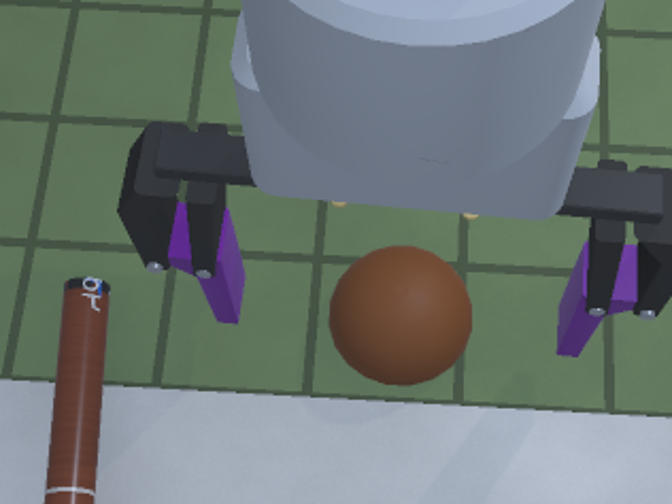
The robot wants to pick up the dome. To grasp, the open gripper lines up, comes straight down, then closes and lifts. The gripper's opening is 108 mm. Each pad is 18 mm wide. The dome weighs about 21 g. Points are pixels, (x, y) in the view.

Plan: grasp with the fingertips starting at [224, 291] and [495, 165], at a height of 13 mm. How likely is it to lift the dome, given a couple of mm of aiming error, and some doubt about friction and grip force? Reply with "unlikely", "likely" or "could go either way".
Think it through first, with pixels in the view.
Way in: clear.
Between the pads: nothing. They close 1 mm to the side of it.
Answer: unlikely
